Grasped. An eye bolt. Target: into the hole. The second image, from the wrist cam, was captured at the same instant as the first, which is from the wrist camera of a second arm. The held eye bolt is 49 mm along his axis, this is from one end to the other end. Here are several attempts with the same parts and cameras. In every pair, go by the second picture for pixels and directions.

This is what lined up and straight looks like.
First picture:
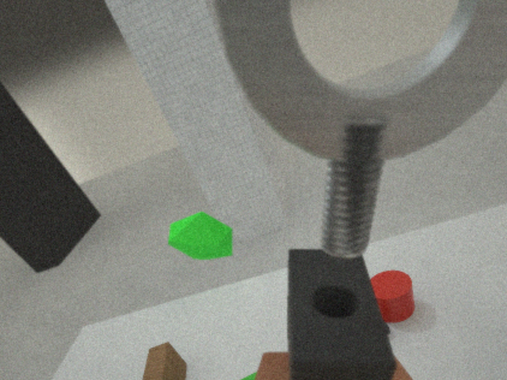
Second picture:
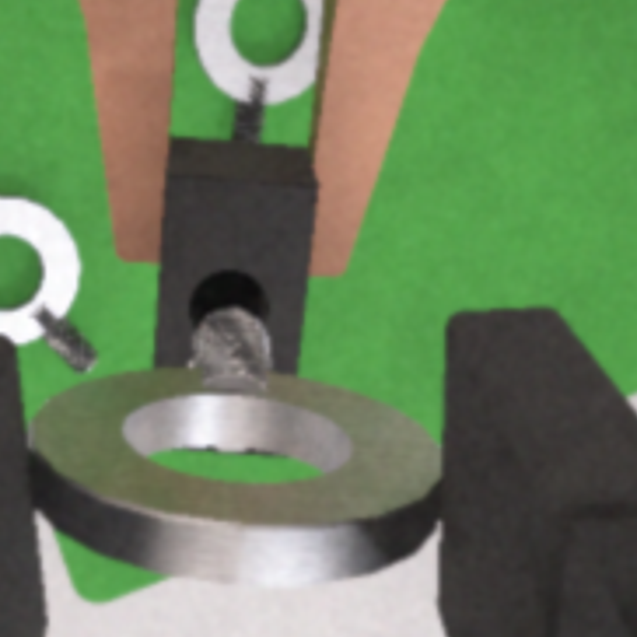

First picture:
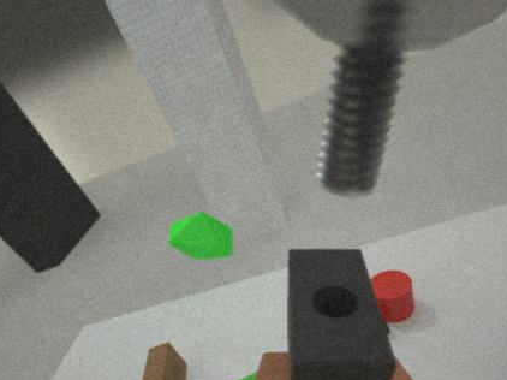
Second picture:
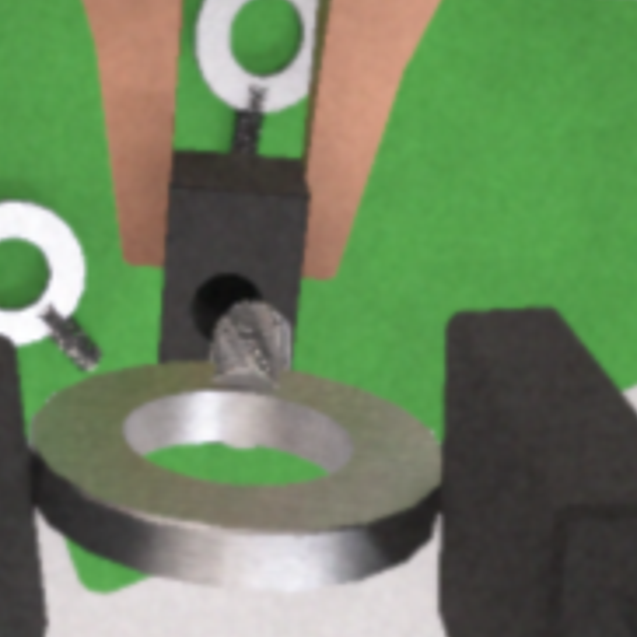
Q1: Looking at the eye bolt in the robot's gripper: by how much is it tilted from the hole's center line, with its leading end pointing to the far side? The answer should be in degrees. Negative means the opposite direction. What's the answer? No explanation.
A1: -1
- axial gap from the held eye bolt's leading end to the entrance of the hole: 25.1 mm

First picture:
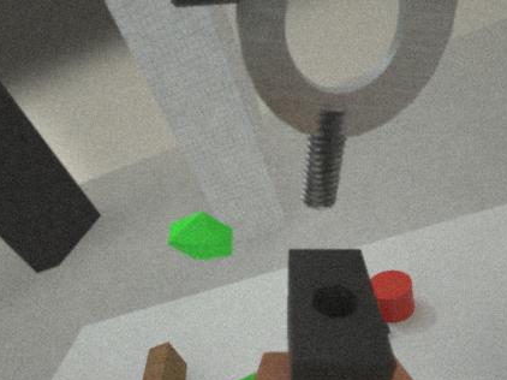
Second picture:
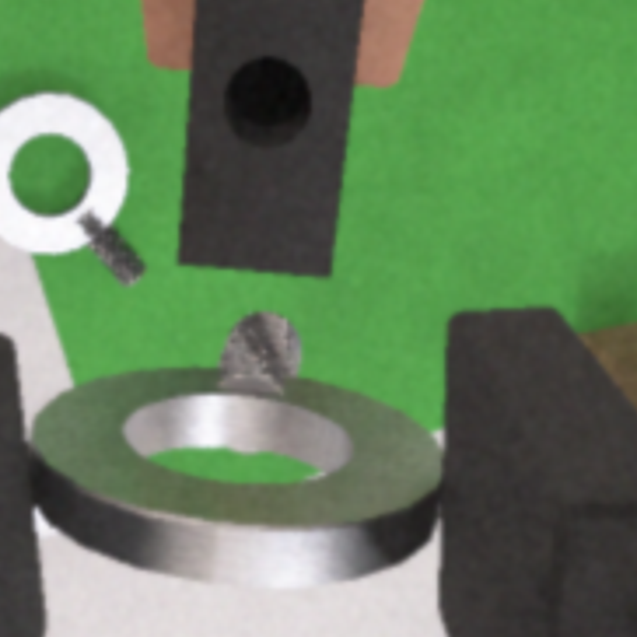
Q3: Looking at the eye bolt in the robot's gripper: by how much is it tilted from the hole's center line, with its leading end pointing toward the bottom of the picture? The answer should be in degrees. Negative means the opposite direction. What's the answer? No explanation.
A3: 0
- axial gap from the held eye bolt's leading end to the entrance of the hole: 8.6 mm

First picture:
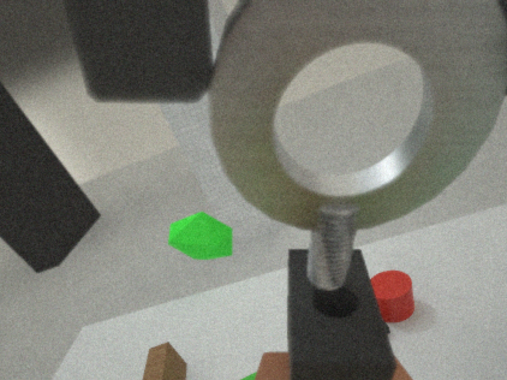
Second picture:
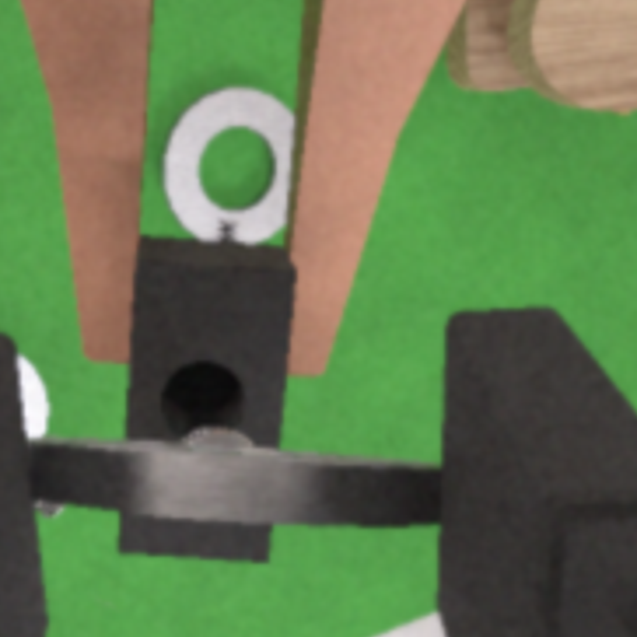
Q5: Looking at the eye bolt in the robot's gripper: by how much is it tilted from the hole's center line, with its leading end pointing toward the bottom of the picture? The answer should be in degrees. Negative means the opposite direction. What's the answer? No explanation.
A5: +14
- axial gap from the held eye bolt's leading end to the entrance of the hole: 1.0 mm
